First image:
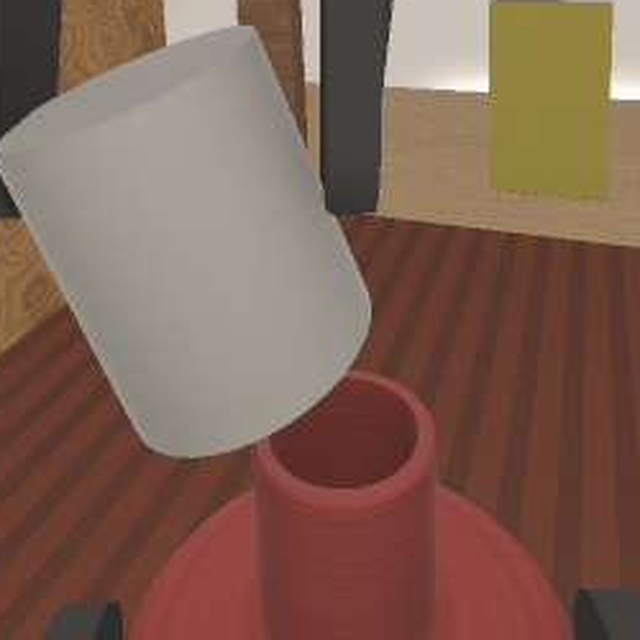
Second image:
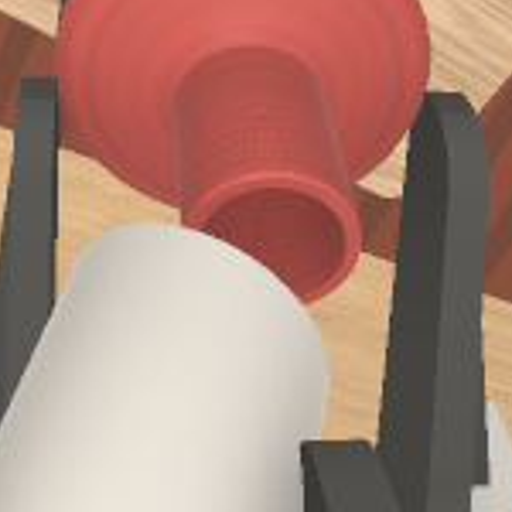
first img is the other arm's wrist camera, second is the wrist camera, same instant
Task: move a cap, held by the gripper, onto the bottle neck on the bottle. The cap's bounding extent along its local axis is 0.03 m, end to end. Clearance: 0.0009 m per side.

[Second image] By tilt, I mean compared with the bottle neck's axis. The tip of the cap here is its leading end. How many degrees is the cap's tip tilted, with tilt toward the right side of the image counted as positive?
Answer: 20°
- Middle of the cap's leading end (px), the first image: (254, 350)
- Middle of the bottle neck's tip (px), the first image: (343, 427)
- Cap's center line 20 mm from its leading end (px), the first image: (173, 179)
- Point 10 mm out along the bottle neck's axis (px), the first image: (341, 340)
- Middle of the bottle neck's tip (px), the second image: (272, 246)
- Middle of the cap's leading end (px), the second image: (194, 329)
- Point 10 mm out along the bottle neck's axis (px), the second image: (287, 336)
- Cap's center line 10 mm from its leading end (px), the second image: (162, 433)
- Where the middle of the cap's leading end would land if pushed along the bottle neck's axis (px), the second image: (188, 245)
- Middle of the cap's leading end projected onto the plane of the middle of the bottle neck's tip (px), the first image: (258, 431)
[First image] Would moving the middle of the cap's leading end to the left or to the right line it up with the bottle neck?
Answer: Right
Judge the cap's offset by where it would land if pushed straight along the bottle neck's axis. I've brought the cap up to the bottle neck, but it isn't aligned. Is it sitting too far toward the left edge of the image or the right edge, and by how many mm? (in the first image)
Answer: The left edge, 9 mm
